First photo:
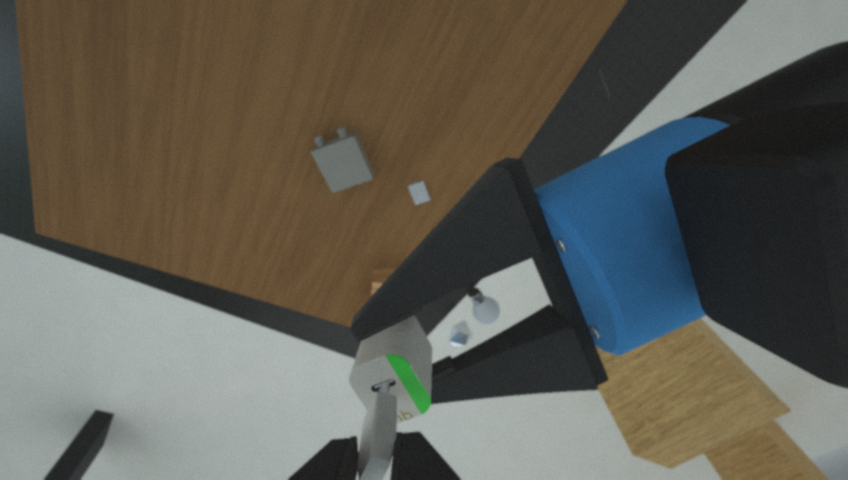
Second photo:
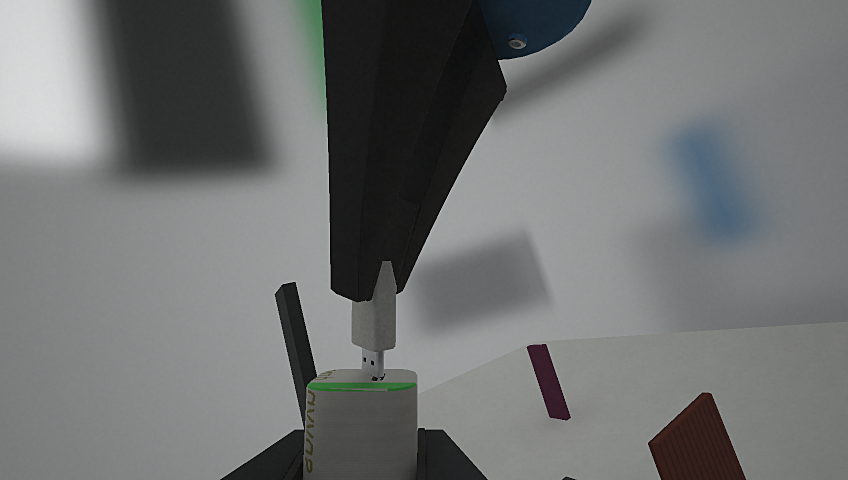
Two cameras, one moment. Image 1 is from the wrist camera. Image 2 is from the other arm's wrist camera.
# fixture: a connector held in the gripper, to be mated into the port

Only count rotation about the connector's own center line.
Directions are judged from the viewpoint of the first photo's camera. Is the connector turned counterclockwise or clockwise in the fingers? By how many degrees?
Clockwise, 28 degrees
